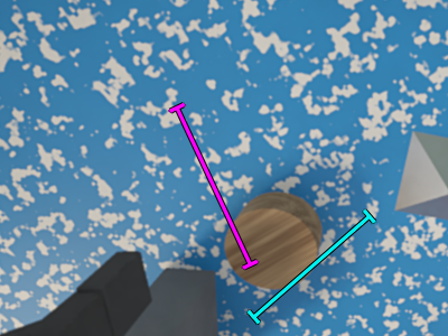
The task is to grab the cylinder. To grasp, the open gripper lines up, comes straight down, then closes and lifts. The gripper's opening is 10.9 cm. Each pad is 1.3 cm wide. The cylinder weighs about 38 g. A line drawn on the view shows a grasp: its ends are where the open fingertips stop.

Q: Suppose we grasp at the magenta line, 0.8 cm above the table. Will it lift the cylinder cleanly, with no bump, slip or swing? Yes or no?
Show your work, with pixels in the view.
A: Open fingertips: (177, 107) and (250, 264)
Way in: a finger hits the cylinder at (244, 280).
Answer: No
